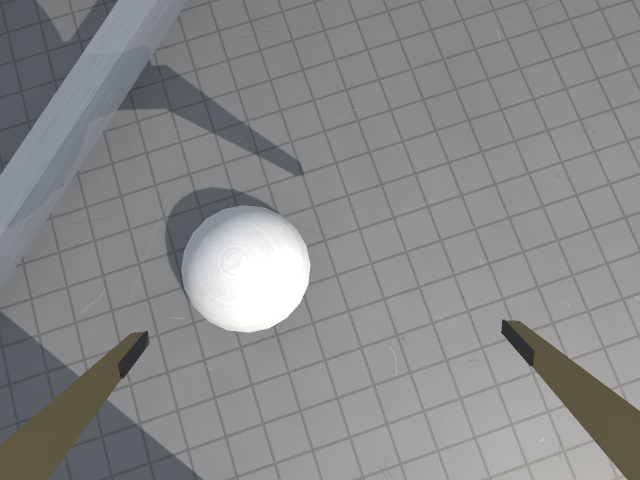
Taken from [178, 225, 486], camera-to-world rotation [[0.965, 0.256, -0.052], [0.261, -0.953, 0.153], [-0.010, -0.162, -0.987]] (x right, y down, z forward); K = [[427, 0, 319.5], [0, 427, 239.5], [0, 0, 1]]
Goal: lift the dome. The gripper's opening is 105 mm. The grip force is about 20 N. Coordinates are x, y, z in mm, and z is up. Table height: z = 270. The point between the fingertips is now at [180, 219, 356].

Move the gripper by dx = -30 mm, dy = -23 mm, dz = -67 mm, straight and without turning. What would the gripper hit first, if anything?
Nothing

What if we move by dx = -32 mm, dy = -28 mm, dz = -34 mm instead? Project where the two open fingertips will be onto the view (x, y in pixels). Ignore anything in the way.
[79, 382] and [363, 373]
